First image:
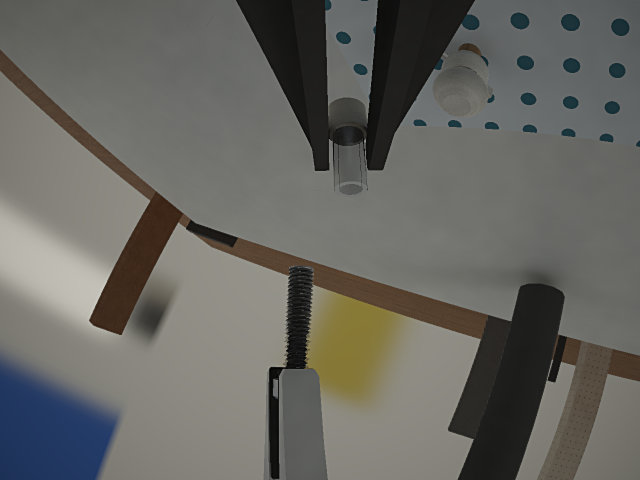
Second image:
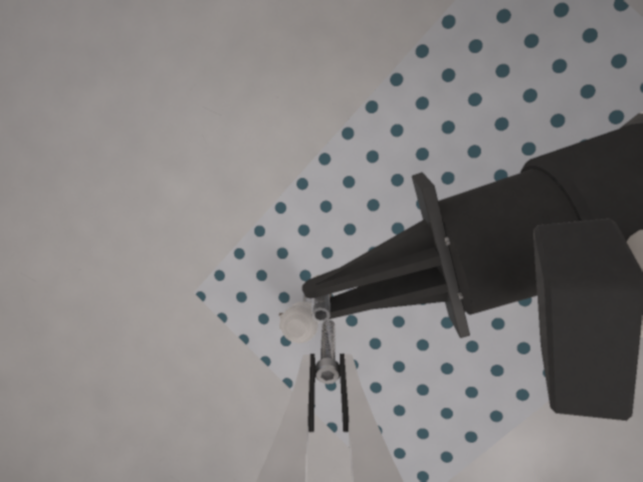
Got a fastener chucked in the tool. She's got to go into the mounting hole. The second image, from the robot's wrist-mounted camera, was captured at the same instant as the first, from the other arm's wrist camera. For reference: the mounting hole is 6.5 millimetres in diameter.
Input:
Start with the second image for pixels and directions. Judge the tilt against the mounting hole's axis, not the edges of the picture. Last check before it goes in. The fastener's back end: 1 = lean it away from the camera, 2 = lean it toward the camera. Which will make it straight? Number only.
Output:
1
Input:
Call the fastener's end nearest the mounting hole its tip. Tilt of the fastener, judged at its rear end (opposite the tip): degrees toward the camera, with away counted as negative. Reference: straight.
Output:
2°
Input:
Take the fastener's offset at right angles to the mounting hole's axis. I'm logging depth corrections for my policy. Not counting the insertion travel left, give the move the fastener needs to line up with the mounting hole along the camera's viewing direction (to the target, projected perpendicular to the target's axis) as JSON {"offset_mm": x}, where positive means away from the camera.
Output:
{"offset_mm": 15}
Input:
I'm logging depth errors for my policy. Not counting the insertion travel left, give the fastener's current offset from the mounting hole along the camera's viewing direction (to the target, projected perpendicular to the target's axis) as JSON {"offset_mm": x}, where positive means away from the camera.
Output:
{"offset_mm": -15}
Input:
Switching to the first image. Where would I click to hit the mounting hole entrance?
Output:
(350, 189)
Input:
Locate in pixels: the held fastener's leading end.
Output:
(301, 268)
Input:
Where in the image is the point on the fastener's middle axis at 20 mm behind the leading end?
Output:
(296, 356)
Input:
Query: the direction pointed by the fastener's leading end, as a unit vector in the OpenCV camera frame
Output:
[0.05, -0.94, 0.34]
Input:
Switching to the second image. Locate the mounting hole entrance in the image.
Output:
(320, 315)
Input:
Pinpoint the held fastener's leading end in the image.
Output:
(328, 324)
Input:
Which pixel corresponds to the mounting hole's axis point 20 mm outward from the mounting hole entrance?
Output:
(320, 342)
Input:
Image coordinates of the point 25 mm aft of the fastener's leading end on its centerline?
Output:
(327, 366)
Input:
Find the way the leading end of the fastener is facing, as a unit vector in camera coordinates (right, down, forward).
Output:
[0.04, -0.43, 0.90]
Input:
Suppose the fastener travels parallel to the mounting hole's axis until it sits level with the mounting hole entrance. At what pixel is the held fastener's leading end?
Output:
(328, 291)
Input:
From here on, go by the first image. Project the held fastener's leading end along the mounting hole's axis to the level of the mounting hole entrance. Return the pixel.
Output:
(303, 174)
